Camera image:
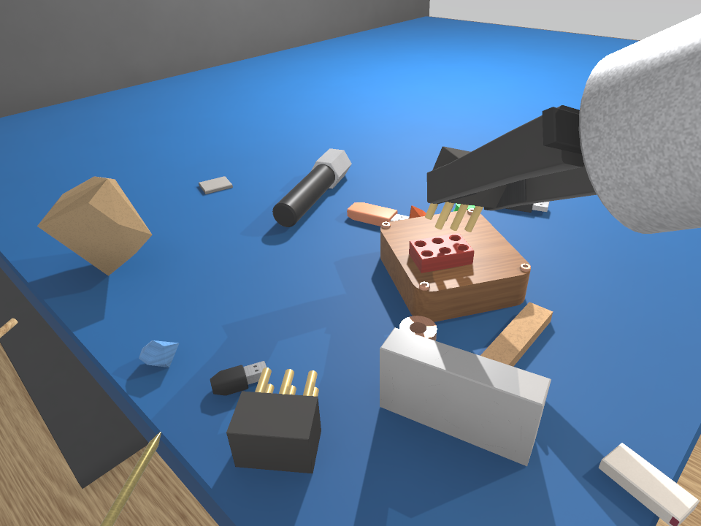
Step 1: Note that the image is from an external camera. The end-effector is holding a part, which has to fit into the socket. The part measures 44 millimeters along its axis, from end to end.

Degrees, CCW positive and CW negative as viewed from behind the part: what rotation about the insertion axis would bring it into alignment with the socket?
-10°
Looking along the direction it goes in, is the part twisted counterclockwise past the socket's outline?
Yes.
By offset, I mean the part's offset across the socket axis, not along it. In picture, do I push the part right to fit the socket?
No
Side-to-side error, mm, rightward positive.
3.2 mm
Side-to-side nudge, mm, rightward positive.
-3.2 mm
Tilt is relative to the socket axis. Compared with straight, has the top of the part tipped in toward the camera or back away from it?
It has tipped 9 degrees back away from the camera.
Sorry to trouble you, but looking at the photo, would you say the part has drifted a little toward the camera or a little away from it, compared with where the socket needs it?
away
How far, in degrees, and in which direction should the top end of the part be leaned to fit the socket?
18° to the left
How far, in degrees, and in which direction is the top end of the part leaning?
18° to the right
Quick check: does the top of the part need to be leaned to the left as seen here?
Yes.
